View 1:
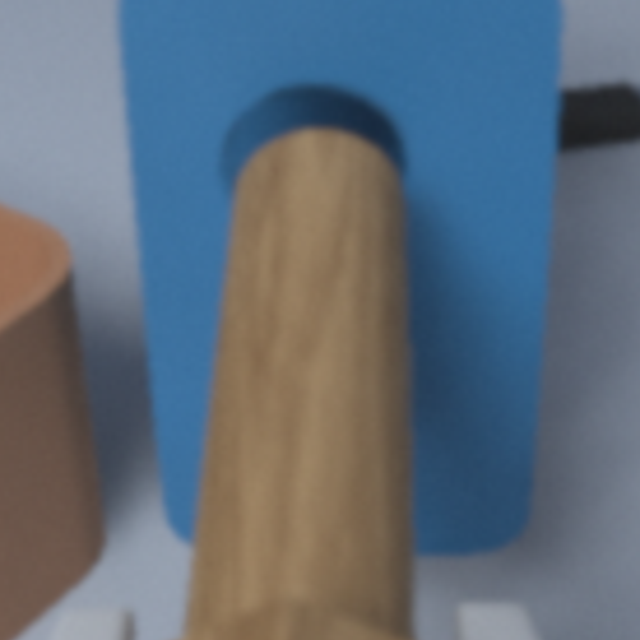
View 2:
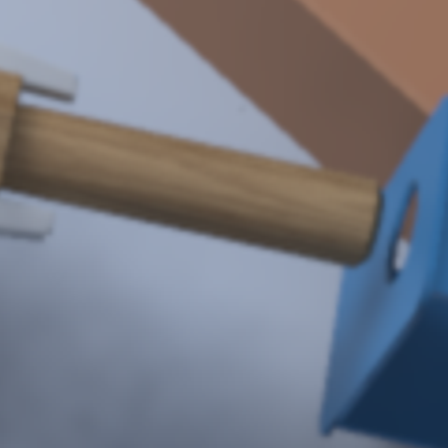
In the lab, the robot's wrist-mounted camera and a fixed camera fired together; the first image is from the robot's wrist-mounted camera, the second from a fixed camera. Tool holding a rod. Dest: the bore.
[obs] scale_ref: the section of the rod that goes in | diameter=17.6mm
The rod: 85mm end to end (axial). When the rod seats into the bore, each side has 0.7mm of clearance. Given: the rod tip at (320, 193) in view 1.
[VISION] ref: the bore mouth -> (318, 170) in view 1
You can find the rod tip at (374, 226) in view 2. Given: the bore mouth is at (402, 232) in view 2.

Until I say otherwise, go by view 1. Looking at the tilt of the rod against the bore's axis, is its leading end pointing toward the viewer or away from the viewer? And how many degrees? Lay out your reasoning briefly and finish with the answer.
If it were straight, the rod would be seen about 32° from end-on
It's seen about 32° from end-on
Its rear end leans 32 - 32 = 0°
=> 0°

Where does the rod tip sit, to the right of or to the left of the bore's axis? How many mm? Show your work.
Leading end at (320, 193), bore at (318, 170)
Gap along the axis ≈ 5.5 mm
Pushed straight in, it lands at (321, 166)
Its miss has a component of 2.9 px to the right
Scale that way ≈ 9.4 px/mm
Offset = 2.9 / 9.4 = 0.3 mm
=> Right, 0.3 mm
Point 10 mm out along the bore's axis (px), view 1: (315, 221)
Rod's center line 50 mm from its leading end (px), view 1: (305, 521)
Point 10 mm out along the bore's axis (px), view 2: (350, 221)
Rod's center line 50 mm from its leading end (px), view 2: (119, 170)
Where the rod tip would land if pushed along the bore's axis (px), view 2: (402, 233)
